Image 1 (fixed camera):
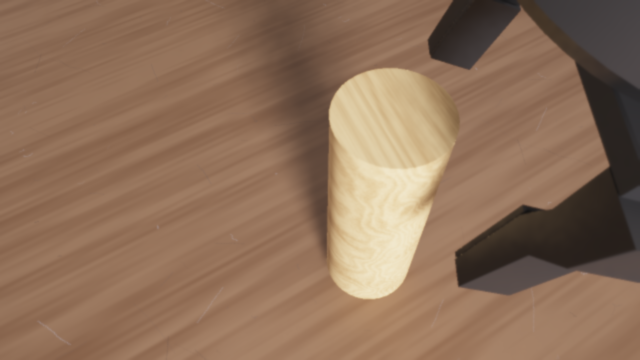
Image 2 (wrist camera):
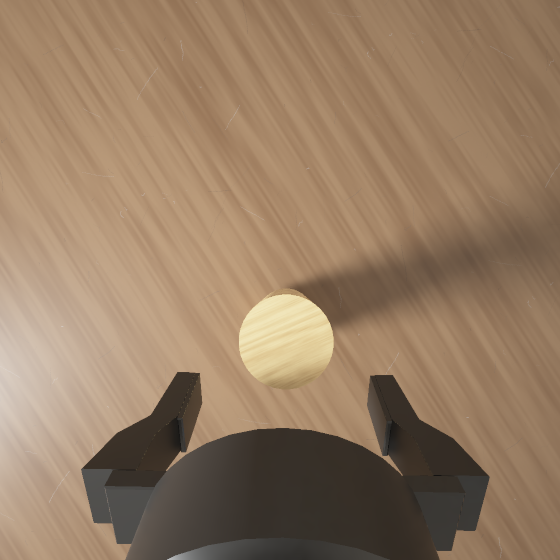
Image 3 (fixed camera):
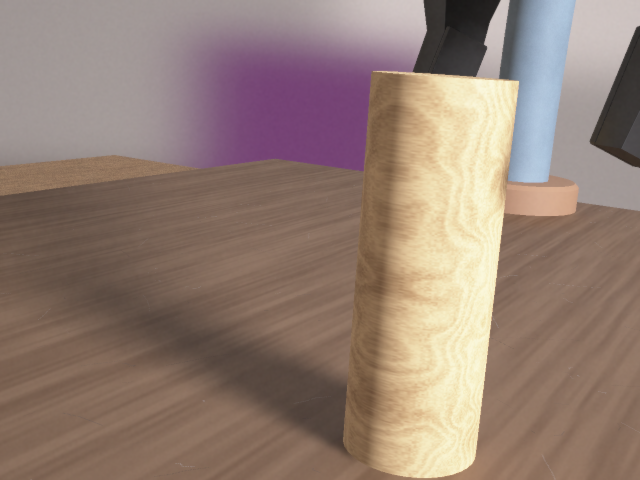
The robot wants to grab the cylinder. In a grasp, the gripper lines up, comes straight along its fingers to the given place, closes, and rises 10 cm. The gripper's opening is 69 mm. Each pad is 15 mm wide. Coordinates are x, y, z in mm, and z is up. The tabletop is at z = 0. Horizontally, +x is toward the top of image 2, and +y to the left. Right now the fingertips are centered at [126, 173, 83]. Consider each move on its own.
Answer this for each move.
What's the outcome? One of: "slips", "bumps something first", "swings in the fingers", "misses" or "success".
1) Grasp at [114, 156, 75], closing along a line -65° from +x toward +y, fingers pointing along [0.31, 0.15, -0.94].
misses
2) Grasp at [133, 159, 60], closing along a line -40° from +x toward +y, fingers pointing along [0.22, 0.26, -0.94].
slips
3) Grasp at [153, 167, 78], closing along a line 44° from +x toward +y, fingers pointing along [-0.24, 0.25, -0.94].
success
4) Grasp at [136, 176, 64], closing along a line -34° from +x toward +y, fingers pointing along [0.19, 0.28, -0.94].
success
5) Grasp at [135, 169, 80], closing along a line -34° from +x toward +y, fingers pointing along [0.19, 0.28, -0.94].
success
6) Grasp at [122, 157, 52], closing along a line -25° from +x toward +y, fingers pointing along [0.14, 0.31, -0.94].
misses
